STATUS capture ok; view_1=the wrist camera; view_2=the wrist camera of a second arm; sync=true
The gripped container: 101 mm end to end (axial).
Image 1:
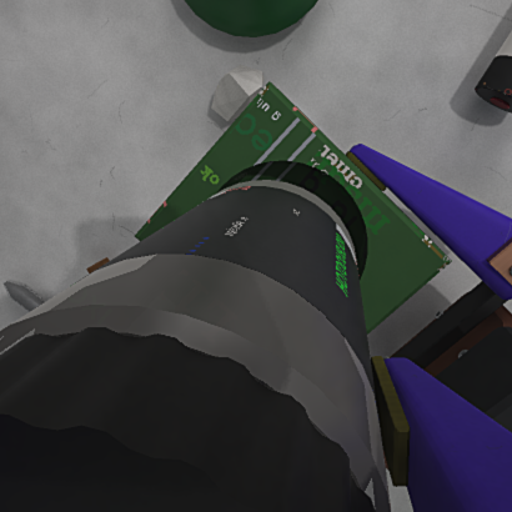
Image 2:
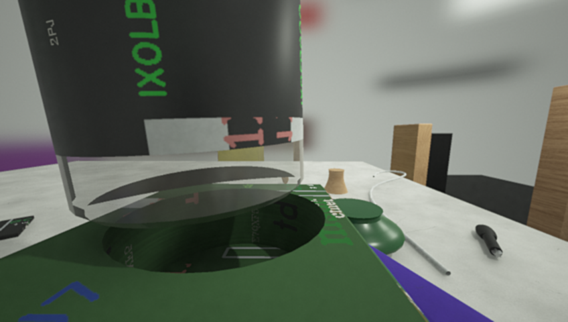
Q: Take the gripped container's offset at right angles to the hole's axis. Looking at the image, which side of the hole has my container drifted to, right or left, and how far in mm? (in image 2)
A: Left, 6.0 mm
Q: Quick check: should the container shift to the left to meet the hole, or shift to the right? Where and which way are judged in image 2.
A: It should shift to the right.
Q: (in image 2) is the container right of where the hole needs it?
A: no
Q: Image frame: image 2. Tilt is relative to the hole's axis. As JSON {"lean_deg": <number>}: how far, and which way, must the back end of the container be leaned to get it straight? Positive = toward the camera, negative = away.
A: {"lean_deg": -3}
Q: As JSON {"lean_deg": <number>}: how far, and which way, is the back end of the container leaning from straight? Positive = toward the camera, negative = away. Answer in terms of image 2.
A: {"lean_deg": 3}
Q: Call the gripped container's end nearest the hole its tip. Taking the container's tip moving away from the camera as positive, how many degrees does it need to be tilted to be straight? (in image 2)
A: -3°
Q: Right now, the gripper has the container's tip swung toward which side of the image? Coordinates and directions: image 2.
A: Right
